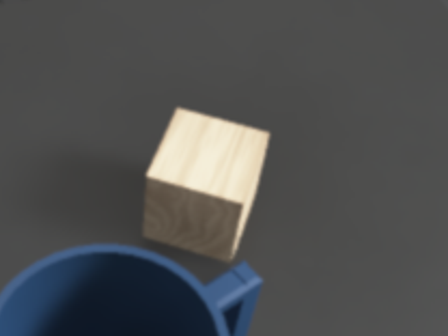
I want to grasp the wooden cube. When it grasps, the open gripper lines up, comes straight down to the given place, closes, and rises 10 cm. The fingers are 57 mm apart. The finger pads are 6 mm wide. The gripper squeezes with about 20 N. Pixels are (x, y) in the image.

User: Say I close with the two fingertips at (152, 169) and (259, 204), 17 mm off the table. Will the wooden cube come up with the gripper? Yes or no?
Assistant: Yes
